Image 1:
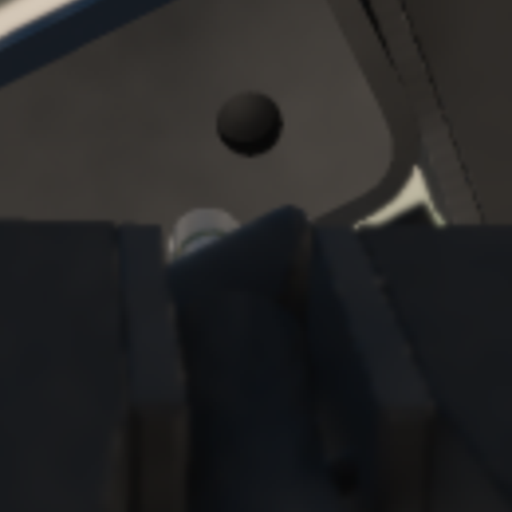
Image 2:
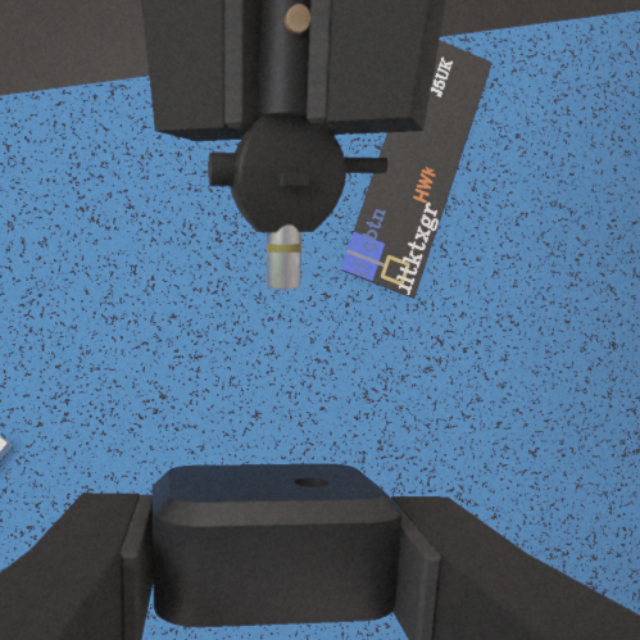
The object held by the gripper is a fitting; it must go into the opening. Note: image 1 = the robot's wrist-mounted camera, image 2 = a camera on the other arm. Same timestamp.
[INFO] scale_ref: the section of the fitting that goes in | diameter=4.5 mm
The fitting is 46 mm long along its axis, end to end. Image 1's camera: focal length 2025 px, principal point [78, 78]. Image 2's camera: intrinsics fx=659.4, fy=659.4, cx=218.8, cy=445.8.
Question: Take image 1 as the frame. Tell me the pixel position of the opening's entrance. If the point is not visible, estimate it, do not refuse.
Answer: [249, 124]
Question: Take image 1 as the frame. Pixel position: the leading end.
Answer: [206, 242]
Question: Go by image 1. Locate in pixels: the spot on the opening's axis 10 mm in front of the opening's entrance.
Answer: [259, 146]
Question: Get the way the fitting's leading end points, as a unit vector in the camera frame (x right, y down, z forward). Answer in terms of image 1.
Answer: [0.00, -0.24, 0.97]
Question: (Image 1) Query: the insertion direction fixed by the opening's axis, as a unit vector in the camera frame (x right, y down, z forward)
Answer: [0.02, -0.13, 0.99]
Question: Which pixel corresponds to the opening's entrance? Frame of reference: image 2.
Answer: [311, 482]
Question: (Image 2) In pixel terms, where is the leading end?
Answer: [283, 287]
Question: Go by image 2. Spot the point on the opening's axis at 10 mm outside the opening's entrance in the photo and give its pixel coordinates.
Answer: [314, 412]
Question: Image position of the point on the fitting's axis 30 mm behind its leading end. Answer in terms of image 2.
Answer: [290, 20]
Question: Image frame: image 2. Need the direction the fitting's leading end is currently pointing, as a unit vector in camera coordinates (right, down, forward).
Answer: [0.00, 0.94, 0.33]
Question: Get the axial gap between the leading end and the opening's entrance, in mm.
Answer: 26.7 mm
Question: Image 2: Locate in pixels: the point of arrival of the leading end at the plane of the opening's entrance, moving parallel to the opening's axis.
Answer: [276, 484]
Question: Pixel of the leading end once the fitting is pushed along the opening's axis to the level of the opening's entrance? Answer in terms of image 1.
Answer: [191, 166]
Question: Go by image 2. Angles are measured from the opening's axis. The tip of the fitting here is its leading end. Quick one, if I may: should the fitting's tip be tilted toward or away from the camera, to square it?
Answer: Toward
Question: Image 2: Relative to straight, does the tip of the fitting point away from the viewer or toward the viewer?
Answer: away
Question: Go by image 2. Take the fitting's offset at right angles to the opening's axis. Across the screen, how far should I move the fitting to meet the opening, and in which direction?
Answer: 4.9 mm to the right
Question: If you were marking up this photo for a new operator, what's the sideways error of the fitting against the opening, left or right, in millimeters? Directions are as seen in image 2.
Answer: Left, 4.9 mm
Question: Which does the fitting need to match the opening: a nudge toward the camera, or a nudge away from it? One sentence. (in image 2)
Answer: It needs a nudge away from the camera.
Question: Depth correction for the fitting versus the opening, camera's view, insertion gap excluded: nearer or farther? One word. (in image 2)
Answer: farther
